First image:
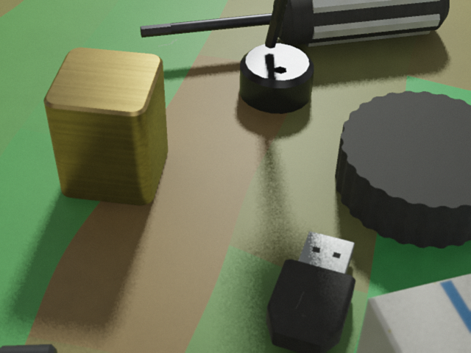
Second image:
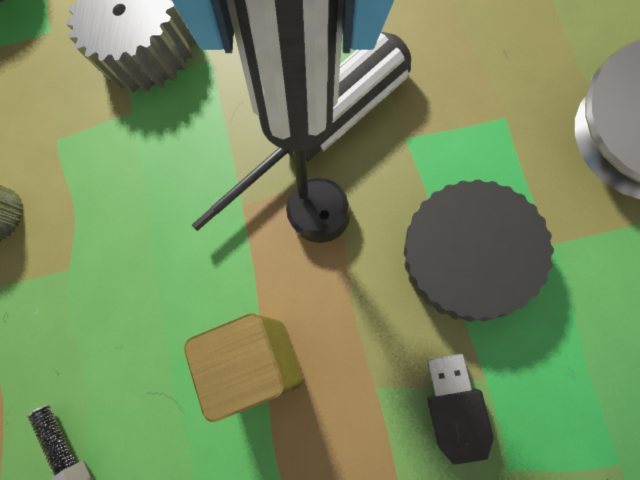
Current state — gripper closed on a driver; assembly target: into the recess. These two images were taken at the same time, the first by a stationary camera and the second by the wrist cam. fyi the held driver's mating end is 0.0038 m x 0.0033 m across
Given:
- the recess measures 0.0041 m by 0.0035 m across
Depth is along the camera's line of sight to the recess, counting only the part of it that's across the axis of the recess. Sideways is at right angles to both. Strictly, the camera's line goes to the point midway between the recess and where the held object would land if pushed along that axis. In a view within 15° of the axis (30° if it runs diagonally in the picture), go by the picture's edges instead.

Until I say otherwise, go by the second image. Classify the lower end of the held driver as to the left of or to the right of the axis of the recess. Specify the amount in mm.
3.5 mm left
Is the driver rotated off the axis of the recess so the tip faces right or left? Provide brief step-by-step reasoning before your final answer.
Tip at (303, 195)
50 mm back along its center line: (296, 117)
If it were straight, that would be at (268, 133)
The difference has a component of 32.0 px right
At about 3.84 px/mm, that's 32.0 / 3.84 = 8.3 mm
Its top leans asin(8.3 / 50) = 10° that way, so its tip points left
So: left
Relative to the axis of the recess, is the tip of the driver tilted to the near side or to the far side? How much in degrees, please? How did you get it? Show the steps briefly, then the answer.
Tip at (303, 195)
50 mm back along its center line: (296, 117)
If it were straight, that would be at (268, 133)
The difference has a component of 2.0 px to the far side
At about 3.42 px/mm, that's 2.0 / 3.42 = 0.6 mm
Its top leans asin(0.6 / 50) = 1° that way, so its tip points to the near side
So: 1 degree to the near side
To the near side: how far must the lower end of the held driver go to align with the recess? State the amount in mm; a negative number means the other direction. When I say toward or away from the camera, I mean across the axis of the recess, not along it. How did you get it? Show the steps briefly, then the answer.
The second image: tip at (303, 195), recess at (324, 214)
The first image: tip at (269, 46), recess at (280, 70)
Let g be the gap along the axis, d the offset away from the second image's camera, and s the offset to the right in the second image
s ≈ -3.5 mm
In the second image it looks 9.8 mm out along the axis: 0.31 g + 0.95 d + 0.03 s = 9.8
In the first image it looks 7.3 mm out along the axis: 0.81 g + 0.59 d + 0.02 s = 7.3
Solving: g = 2.0 mm, d = 9.8 mm
So: 9.8
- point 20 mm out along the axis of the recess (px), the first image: (284, 13)
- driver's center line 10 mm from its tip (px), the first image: (276, 19)
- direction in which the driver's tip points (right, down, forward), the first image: [-0.19, 0.71, 0.68]
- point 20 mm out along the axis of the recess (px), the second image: (315, 197)
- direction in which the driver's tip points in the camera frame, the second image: [0.00, 0.31, 0.95]
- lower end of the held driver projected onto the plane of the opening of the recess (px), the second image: (304, 197)
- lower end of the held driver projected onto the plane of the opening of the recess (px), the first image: (269, 51)
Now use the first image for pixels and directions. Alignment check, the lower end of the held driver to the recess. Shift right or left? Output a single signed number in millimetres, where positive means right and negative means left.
3.8
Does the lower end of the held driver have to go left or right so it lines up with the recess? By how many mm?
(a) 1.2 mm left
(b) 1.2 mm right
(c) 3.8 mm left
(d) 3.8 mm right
d
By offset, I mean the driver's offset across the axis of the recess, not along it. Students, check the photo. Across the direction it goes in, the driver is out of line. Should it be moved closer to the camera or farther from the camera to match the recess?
Closer
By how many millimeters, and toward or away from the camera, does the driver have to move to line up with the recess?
9.7 mm toward the camera.
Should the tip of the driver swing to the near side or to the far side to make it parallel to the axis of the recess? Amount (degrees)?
1 degree to the far side
